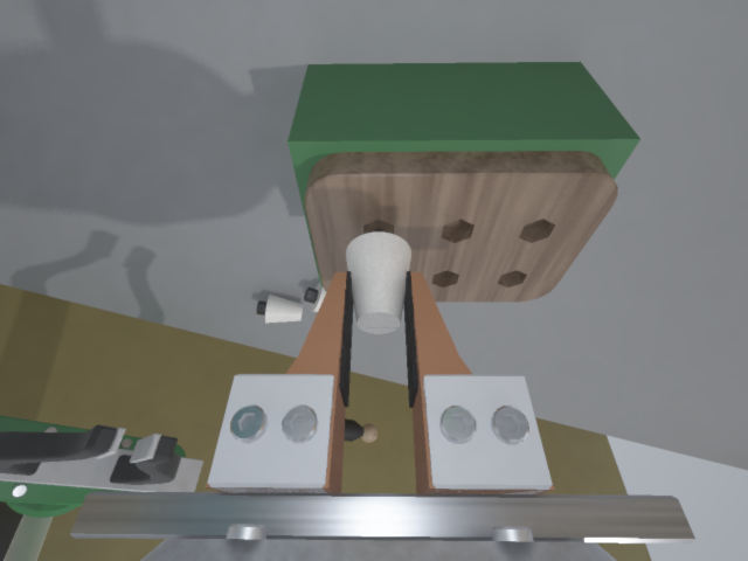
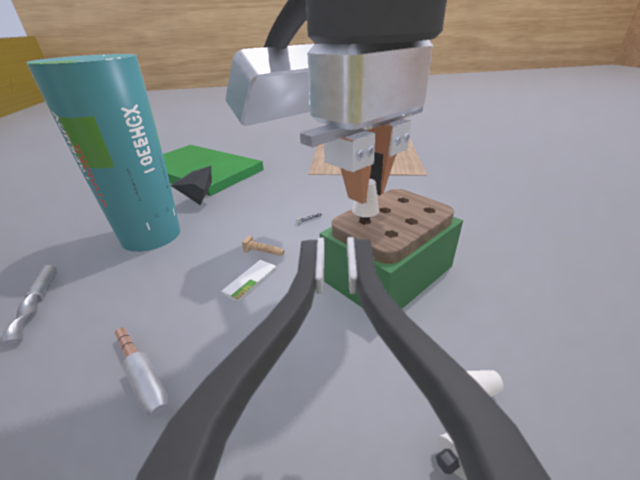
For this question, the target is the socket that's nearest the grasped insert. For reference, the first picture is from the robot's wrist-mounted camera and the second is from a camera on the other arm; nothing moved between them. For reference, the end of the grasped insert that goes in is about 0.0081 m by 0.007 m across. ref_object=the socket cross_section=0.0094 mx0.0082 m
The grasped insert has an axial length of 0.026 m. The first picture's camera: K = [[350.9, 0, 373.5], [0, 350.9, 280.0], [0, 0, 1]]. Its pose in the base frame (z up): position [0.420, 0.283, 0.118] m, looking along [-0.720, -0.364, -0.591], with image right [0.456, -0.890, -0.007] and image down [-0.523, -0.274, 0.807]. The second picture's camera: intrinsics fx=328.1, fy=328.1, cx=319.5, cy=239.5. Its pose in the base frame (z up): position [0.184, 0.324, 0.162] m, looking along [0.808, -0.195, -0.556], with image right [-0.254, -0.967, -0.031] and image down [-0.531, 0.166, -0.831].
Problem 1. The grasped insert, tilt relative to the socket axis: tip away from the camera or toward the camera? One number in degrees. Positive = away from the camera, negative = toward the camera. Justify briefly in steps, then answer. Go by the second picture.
Tip at (365, 218)
10 mm back along its center line: (365, 204)
If it were straight, that would be at (365, 204)
The difference has a component of 0.0 px toward the camera
At about 0.73 px/mm, that's 0.0 / 0.73 = 0.0 mm
Its tail end leans asin(0.0 / 10) = 0° that way
=> 0
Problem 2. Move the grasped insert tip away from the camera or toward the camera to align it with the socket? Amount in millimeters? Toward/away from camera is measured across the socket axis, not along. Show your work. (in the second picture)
The second picture: tip at (365, 218), socket at (364, 221)
The first picture: tip at (378, 238), socket at (378, 231)
Let g be the gap along the axis, d the offset away from the second picture's camera, and s the offset to the right in the second picture
s ≈ 0.1 mm
In the second picture it looks 2.0 mm out along the axis: 0.86 g + 0.51 d = 2.0
In the first picture it looks 1.8 mm out along the axis: 0.72 g - 0.44 d + 0.54 s = 1.8
Solving: g = 2.4 mm, d = -0.1 mm
=> Away, 0.1 mm
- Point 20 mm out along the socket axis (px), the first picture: (378, 292)
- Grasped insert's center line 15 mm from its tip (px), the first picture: (378, 284)
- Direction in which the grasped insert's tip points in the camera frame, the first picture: [0.01, -0.81, 0.59]
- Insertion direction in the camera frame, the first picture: [0.01, -0.81, 0.59]
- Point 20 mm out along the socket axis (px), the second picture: (366, 193)
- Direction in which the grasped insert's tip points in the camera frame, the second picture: [0.03, 0.83, 0.56]
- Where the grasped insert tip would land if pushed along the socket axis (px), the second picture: (364, 221)
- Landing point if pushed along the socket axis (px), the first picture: (378, 232)
